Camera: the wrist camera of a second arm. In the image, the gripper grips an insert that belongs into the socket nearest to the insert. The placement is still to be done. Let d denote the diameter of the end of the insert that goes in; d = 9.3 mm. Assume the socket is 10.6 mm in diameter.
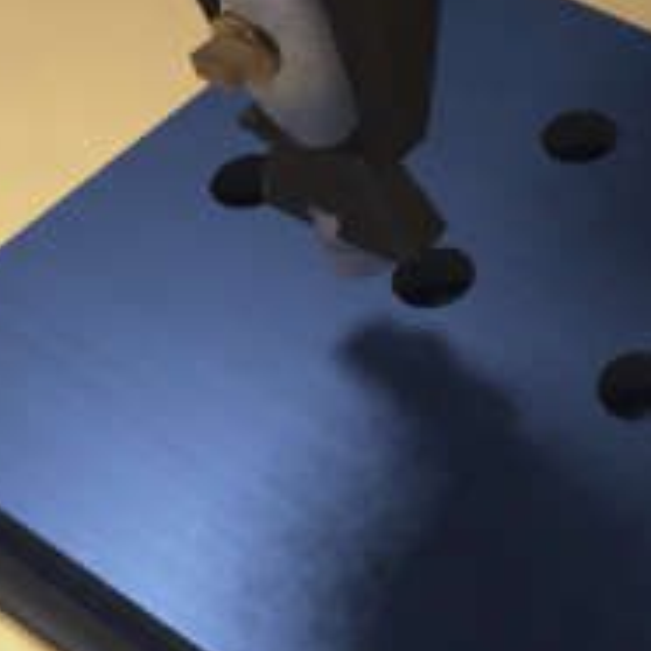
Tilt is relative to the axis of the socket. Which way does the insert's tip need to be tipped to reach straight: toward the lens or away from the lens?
Away from the lens, by 3°.

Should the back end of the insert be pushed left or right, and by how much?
Right, 3°

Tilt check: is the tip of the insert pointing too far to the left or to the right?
right

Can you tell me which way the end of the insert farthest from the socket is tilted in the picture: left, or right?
Left

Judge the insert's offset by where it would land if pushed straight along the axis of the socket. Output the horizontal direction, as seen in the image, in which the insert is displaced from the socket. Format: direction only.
left

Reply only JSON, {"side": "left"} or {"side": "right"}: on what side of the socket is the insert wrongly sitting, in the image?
{"side": "left"}

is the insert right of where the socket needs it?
no

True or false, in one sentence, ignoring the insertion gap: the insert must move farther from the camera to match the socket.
True, it must move farther from the camera.

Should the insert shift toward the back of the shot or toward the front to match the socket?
Toward the back

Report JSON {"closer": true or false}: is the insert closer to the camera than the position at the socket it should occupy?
{"closer": true}
